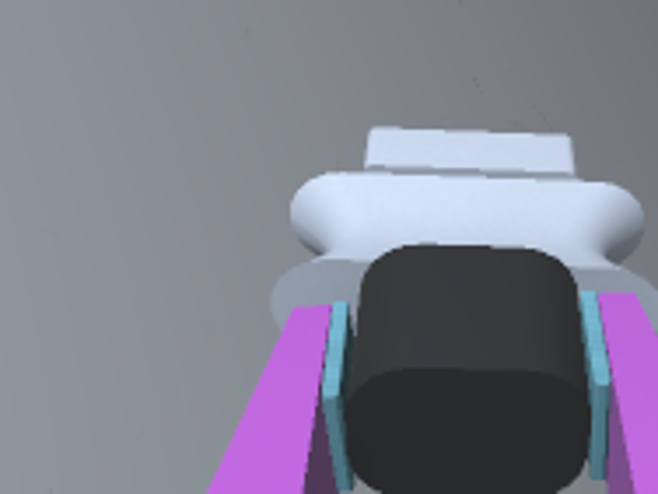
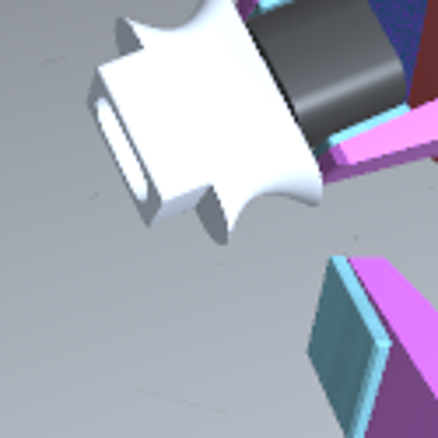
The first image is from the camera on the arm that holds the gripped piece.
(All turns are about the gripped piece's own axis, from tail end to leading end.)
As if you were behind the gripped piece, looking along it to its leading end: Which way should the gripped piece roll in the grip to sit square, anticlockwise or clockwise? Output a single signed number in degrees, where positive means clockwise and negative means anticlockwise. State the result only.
-4.5
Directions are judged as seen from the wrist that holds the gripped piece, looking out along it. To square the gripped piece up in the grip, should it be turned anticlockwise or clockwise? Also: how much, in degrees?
Anticlockwise, 4.5°
